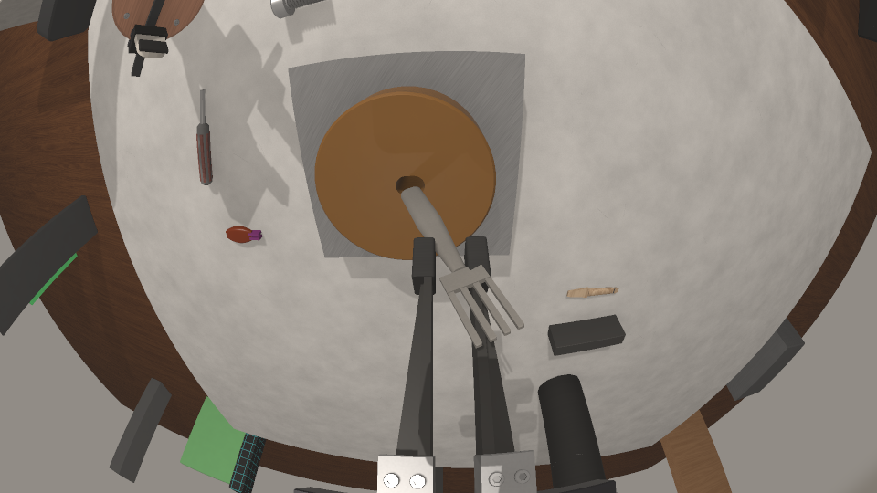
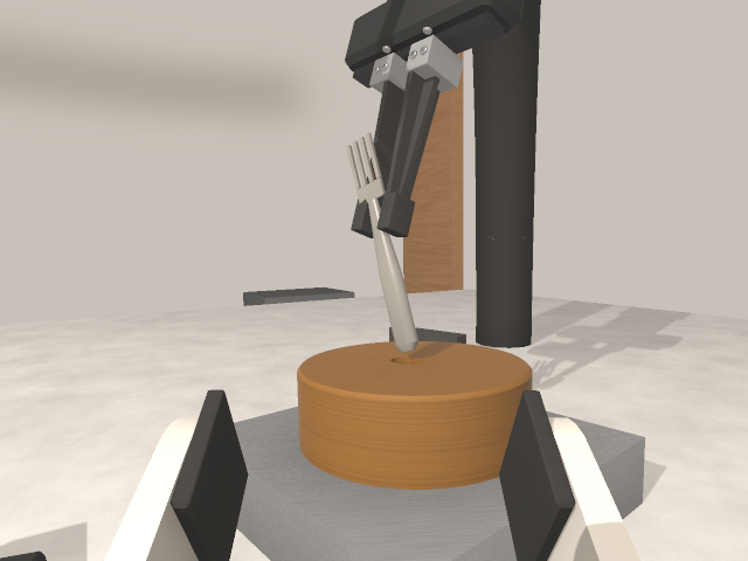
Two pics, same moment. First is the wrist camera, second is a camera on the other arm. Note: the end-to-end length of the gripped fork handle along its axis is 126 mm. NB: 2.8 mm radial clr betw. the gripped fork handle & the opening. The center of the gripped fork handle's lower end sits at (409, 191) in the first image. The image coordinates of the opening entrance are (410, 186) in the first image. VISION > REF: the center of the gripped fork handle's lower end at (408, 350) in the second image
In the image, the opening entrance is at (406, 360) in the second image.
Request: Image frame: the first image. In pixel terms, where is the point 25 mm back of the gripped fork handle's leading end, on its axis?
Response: (420, 207)
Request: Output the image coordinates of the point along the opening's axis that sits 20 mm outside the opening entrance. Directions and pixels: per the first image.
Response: (407, 199)
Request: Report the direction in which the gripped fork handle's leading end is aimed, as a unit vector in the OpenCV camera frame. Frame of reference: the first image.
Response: [-0.31, -0.52, 0.79]
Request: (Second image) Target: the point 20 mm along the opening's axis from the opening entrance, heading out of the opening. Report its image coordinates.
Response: (406, 324)
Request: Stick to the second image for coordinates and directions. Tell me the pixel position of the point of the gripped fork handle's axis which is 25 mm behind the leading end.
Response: (398, 306)
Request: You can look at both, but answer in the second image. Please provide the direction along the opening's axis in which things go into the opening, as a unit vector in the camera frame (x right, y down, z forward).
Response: [0.02, 0.99, 0.11]
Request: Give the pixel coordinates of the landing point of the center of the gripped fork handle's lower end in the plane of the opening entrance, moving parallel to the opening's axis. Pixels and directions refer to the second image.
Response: (408, 360)
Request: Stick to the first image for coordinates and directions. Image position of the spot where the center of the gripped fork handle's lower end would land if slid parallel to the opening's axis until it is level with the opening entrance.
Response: (410, 188)
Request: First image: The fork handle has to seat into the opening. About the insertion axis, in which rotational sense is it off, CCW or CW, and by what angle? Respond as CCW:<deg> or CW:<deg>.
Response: CCW:10.0
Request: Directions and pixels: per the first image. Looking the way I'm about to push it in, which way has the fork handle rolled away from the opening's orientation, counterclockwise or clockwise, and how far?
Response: Counterclockwise, 10.0°.
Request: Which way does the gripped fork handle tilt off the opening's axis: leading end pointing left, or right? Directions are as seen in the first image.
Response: left
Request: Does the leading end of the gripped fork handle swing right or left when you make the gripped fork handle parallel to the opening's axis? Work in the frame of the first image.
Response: right
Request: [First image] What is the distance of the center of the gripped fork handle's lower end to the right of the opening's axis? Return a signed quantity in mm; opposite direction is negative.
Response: 0.5
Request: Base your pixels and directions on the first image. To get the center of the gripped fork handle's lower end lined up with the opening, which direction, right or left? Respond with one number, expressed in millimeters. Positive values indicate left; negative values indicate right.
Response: 0.5
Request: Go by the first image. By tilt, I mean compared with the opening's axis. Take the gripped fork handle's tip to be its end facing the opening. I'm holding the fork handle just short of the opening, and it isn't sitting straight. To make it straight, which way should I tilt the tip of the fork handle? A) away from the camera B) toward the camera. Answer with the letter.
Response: B
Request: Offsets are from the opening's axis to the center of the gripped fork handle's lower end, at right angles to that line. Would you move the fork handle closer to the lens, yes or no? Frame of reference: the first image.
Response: Yes
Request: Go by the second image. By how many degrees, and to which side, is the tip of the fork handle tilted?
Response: 12.8° to the right
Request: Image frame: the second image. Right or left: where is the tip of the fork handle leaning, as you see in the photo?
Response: right
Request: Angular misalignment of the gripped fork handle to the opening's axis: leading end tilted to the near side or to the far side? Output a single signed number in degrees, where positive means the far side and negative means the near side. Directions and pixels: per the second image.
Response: -13.3
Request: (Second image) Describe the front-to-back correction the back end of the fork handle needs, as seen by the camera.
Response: Leaning toward the camera
